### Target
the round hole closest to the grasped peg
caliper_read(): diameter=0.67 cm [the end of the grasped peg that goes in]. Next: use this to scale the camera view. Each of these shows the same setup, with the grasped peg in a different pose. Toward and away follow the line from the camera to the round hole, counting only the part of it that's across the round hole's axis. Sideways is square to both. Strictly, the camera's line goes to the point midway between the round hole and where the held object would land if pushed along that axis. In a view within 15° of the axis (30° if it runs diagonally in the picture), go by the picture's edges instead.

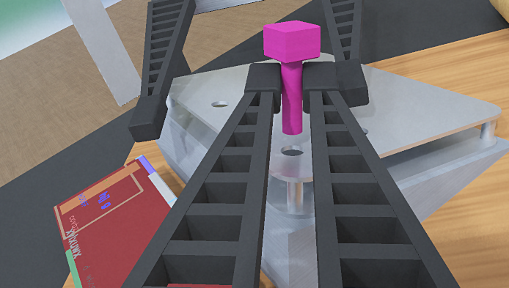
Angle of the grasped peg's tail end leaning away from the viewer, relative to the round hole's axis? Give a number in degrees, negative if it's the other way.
0
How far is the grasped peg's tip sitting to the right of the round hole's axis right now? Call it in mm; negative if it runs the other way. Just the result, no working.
0.0
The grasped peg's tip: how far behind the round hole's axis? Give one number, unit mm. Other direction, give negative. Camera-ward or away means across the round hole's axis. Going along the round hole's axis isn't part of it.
0.4
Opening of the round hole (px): (292, 150)
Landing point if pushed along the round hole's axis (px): (292, 149)
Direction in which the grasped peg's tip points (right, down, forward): [0.04, 0.93, 0.36]
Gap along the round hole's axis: 6.9 mm

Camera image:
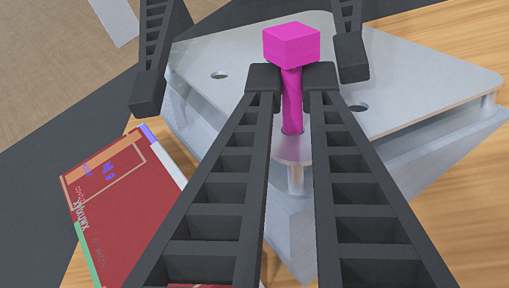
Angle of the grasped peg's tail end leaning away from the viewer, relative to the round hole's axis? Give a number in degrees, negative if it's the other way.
0
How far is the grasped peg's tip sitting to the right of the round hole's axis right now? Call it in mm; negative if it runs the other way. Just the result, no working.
0.0
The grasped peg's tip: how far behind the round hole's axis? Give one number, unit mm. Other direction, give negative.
0.0
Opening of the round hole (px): (292, 129)
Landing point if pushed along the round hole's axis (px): (292, 129)
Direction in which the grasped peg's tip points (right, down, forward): [0.06, 0.87, 0.48]
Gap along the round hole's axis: 0.1 mm

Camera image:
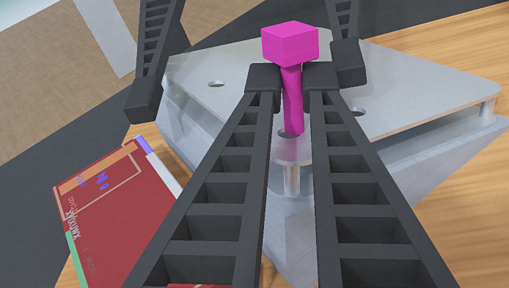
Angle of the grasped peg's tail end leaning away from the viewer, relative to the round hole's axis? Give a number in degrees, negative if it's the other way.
-1
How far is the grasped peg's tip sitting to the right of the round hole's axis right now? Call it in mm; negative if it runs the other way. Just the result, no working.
1.8
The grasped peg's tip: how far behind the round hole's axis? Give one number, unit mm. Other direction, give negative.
1.2
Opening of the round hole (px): (289, 132)
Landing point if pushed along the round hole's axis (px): (294, 130)
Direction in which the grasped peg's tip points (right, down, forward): [0.09, 0.90, 0.43]
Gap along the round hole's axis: 0.3 mm

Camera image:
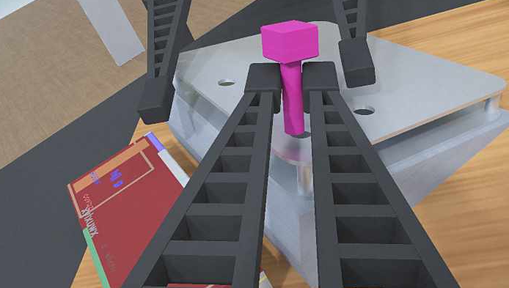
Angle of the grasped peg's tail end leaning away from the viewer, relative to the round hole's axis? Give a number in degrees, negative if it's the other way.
5
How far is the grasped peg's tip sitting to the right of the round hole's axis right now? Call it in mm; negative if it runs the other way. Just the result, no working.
-2.2
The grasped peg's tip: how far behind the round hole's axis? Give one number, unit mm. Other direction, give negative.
-4.4
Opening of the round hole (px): (301, 132)
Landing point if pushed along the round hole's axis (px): (294, 139)
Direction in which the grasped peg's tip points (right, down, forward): [0.09, 0.93, 0.36]
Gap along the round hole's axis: 3.1 mm

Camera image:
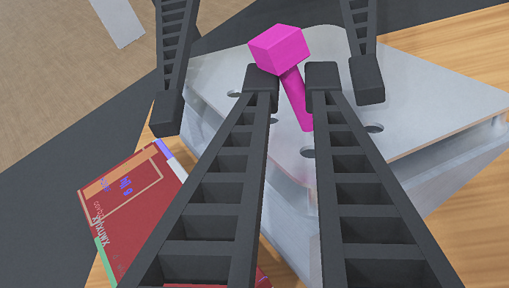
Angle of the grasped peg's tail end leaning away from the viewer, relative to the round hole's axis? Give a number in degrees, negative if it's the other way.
-4
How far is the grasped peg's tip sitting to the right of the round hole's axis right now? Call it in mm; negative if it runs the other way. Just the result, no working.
-0.1
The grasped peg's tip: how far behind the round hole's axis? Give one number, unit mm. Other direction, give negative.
0.0
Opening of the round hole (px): (311, 151)
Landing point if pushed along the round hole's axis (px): (310, 151)
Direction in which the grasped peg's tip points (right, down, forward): [0.39, 0.80, 0.46]
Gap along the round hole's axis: 10.4 mm

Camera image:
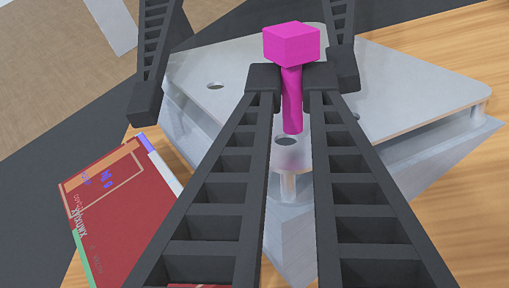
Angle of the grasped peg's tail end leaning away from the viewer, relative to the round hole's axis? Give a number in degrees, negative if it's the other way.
1
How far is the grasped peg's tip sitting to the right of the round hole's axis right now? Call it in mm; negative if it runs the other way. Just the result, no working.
2.5
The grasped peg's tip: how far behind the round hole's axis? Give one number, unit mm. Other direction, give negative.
-2.8
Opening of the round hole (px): (285, 139)
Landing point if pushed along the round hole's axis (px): (293, 143)
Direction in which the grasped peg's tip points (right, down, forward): [0.06, 0.89, 0.44]
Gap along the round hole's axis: 5.3 mm

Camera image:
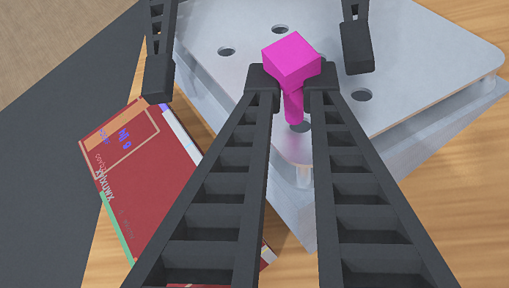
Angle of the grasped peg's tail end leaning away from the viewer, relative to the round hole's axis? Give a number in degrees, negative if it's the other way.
-13
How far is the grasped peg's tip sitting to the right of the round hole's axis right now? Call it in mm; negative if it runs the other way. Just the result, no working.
-2.2
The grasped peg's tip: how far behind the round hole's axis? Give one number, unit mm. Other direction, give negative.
0.4
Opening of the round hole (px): (300, 124)
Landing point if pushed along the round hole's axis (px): (294, 124)
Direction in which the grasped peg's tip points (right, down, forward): [0.11, 0.55, 0.83]
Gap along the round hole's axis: 3.5 mm

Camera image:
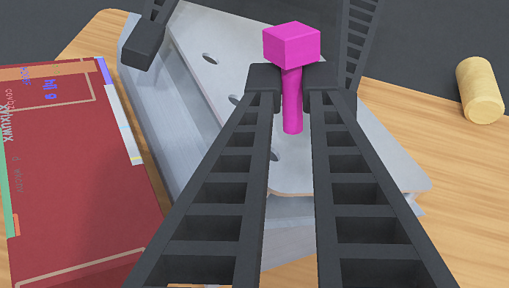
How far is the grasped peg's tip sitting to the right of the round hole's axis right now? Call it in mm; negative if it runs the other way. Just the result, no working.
1.7
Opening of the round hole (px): (270, 153)
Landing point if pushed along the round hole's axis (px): (274, 155)
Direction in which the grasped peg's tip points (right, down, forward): [0.06, 0.87, 0.48]
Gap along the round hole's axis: 12.5 mm
